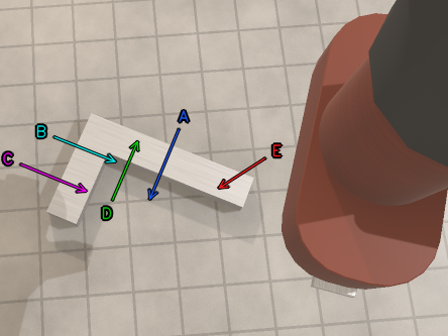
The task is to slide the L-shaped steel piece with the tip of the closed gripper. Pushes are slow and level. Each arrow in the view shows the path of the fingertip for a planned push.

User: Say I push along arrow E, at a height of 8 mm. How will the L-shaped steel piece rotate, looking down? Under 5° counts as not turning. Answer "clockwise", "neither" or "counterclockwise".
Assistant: clockwise
